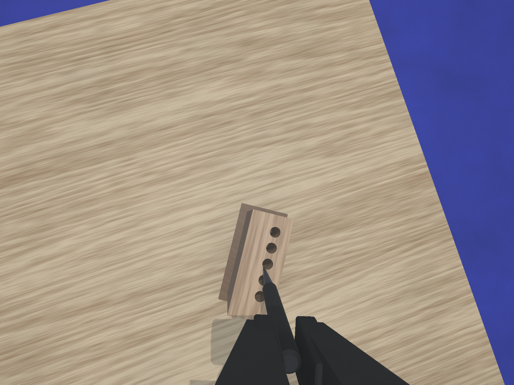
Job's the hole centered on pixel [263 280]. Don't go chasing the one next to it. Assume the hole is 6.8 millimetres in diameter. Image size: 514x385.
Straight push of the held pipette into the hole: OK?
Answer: No. Swing the held pipette's rear end 3° right and 5° up in the image, pivoting on its tip. Shift the held pipette 1 mm right and 9 mm down in the image. Then slide it straight in.
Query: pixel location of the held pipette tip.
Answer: (263, 267)
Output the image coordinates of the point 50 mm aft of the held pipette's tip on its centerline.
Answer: (270, 292)
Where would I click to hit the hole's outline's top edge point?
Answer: (263, 274)
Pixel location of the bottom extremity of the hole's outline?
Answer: (263, 285)
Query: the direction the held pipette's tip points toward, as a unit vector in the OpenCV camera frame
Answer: [-0.04, -0.01, 1.00]
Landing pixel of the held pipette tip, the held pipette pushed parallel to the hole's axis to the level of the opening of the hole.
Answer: (262, 266)
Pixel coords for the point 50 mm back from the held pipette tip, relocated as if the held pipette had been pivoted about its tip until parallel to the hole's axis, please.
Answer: (275, 282)
